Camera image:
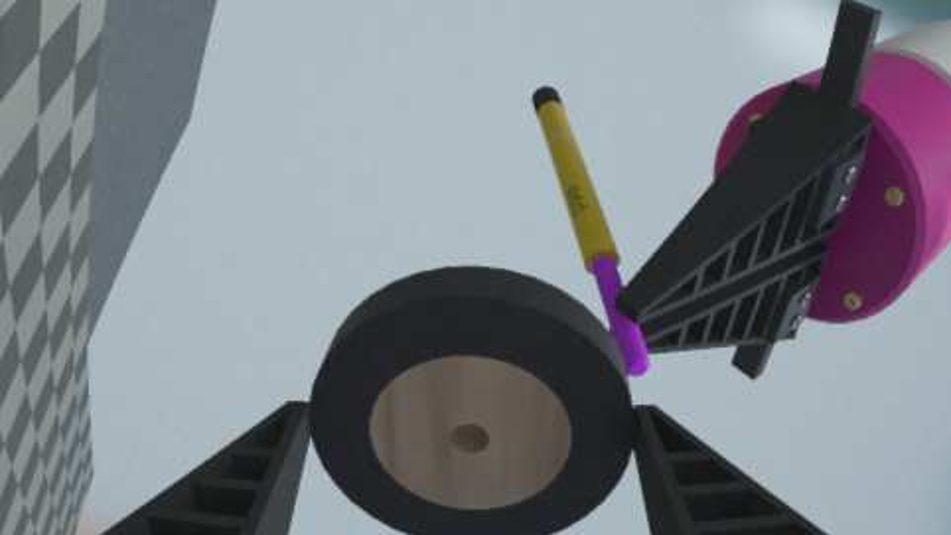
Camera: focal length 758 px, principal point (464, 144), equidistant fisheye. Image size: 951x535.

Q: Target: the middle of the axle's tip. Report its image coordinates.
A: (638, 370)

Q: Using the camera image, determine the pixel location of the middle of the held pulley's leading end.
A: (474, 399)

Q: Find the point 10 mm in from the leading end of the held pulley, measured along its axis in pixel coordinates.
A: (470, 434)

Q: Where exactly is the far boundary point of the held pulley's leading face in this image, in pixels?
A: (502, 507)

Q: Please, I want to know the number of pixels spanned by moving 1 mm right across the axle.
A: 5.1

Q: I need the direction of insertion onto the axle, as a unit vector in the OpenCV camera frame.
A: [-0.06, -0.50, 0.87]

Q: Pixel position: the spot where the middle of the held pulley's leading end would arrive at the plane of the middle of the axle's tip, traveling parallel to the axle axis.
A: (471, 371)

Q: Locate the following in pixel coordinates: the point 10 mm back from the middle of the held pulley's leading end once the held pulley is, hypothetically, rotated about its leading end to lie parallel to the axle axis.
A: (478, 442)

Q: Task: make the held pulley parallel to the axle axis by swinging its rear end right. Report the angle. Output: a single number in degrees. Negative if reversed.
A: 5

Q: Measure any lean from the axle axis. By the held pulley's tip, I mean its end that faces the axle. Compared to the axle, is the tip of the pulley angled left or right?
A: Right.

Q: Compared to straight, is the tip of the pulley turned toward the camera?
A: No

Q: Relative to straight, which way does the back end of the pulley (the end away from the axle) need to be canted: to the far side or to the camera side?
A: Far side

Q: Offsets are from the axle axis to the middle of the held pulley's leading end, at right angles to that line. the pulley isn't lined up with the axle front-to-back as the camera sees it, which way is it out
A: forward, toward the camera

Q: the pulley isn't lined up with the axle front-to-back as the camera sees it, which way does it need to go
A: back, away from the camera
